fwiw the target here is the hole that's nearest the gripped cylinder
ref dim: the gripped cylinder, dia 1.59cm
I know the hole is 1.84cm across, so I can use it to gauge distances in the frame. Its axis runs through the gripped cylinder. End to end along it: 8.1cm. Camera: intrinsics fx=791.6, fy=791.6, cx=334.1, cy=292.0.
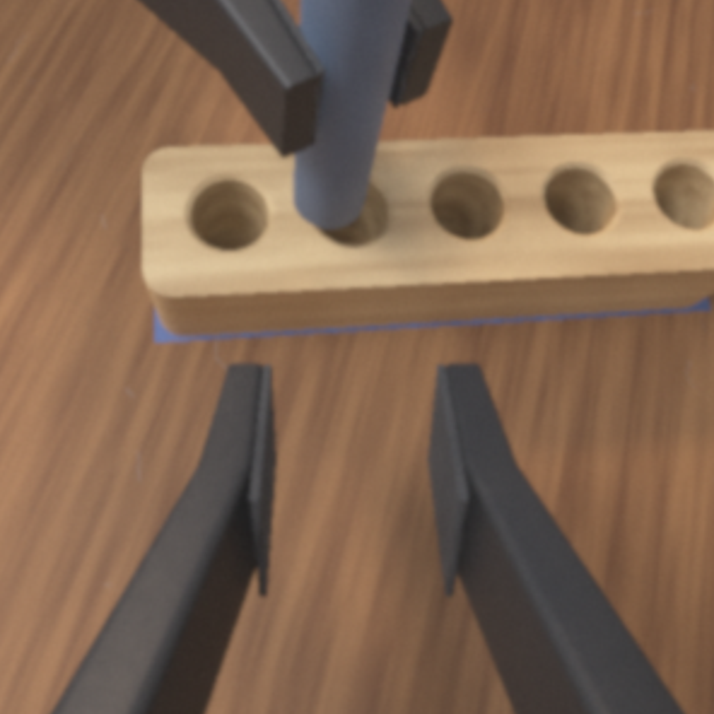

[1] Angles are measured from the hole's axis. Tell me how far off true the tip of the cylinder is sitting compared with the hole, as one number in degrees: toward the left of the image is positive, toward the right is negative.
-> -2°

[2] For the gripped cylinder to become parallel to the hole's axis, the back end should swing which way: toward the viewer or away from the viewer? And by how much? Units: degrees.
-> 0°

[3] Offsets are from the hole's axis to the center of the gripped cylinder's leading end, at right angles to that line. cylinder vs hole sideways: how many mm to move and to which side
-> 5.7 mm, right

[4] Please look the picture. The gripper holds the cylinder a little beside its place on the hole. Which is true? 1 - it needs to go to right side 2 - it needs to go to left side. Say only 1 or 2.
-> 1

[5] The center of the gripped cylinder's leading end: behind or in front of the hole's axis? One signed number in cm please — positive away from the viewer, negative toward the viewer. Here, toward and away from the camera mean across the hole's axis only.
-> -0.53

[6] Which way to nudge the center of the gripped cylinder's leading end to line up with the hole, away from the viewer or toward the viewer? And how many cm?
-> 0.53 cm away

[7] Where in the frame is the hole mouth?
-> (351, 207)

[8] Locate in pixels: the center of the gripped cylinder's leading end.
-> (328, 196)

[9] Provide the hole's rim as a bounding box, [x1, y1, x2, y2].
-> [313, 173, 389, 243]

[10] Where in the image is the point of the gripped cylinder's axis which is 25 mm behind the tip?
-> (336, 136)

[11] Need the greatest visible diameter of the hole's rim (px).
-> 77

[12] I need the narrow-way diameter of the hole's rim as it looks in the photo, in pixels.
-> 69

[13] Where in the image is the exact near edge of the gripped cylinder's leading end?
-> (321, 228)

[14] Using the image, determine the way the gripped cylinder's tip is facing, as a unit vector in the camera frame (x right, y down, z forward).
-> [-0.07, 0.34, 0.94]

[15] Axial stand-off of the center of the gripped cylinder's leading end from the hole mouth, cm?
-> 1.36 cm

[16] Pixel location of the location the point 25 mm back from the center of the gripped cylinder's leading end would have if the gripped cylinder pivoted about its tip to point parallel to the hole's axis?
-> (340, 137)

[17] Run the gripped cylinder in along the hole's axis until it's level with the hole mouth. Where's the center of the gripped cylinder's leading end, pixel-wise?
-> (323, 221)
